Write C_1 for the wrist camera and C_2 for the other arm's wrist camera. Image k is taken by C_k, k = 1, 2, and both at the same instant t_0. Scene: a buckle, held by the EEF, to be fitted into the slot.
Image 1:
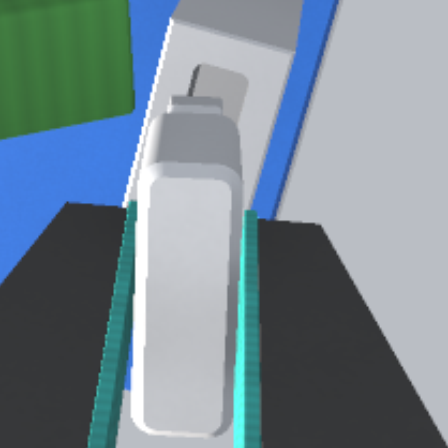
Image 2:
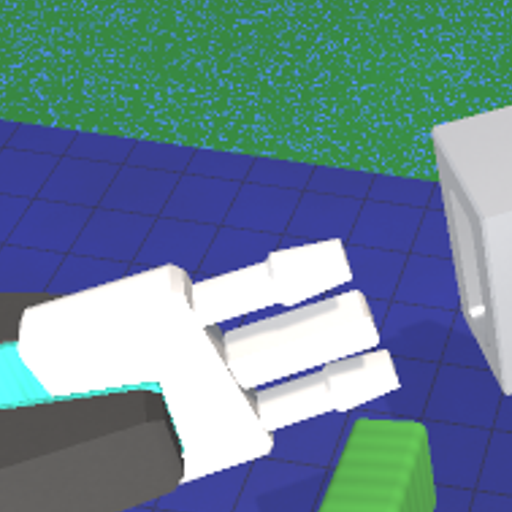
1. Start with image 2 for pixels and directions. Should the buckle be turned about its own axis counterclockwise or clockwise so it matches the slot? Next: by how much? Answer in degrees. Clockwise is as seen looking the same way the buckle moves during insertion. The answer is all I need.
Clockwise, 12°

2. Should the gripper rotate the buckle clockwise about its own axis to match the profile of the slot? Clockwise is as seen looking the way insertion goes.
Yes

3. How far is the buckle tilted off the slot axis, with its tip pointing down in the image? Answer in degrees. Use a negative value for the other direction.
0

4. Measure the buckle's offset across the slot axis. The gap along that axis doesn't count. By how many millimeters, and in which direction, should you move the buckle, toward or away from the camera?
1 mm toward the camera

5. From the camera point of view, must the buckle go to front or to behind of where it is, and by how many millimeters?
To front, 1 mm

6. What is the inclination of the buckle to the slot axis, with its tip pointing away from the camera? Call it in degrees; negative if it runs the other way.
-8

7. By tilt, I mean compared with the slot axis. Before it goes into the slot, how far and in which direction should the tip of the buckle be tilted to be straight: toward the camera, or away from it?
8° away from the camera

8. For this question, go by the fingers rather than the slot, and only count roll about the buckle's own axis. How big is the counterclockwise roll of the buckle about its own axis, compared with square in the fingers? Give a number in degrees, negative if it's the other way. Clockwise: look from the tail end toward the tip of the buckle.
2
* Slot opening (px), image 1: [201, 149]
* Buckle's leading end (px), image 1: [193, 176]
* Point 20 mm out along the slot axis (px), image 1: [179, 218]
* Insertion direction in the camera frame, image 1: [0.16, -0.23, 0.96]
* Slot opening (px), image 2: [470, 273]
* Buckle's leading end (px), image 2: [371, 316]
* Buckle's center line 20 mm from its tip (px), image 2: [203, 370]
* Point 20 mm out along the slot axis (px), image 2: [306, 325]
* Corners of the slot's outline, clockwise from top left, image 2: [448, 183], [471, 224], [489, 351], [470, 314]
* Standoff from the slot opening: 13 mm
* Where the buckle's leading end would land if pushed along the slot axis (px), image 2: [472, 283]
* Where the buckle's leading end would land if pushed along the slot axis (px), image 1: [206, 135]
